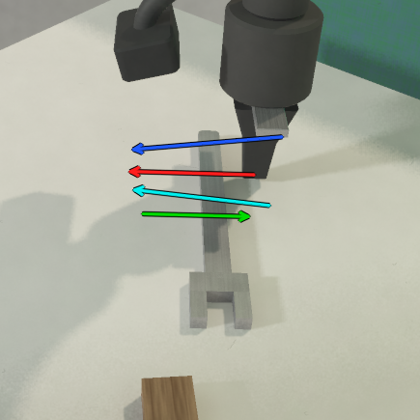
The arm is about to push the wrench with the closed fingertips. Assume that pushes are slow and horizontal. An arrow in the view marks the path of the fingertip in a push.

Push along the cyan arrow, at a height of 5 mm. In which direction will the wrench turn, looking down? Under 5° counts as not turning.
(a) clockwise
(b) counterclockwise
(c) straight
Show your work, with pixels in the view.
The push goes from (268, 205) to (134, 189).
In the view, it goes mostly left.
The center of mass is at (214, 224).
The push's line passes above the center of mass.
Pushing left, above the center of mass, turns it counterclockwise.
Answer: b
